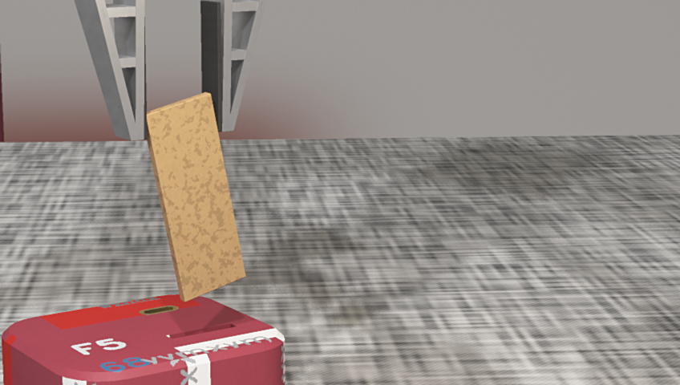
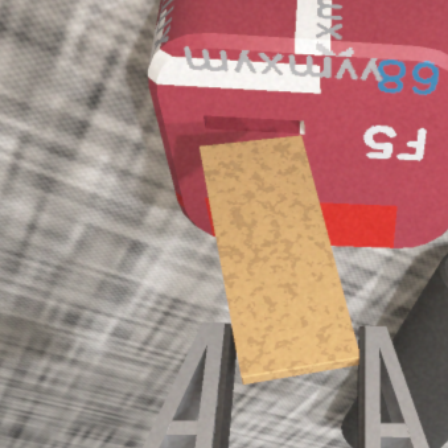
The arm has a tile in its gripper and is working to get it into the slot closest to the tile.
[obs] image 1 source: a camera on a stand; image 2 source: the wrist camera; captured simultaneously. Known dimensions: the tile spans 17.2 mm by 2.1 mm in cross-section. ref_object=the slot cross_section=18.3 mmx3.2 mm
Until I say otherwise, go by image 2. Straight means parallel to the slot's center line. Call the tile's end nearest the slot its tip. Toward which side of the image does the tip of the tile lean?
Left

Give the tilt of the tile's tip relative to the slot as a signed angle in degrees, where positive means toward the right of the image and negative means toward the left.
-12°

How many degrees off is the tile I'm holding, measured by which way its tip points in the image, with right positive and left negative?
-12°

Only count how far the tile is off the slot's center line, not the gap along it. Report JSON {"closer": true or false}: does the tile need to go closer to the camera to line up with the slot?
{"closer": false}

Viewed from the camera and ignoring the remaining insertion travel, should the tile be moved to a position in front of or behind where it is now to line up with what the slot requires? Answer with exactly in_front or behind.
behind

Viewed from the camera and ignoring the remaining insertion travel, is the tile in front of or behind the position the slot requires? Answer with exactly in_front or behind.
in_front

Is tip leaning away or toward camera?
away
